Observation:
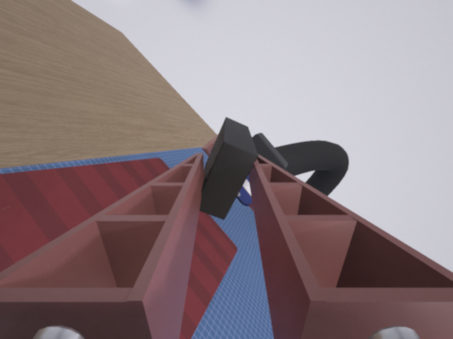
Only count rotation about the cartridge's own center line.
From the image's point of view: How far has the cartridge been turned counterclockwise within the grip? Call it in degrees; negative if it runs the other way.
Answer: -23.7

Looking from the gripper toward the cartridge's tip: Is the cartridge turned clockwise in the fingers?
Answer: Yes

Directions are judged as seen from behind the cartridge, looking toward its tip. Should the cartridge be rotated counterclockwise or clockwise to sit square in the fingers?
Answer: Counterclockwise

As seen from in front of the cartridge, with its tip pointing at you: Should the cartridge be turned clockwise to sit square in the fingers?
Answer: Yes
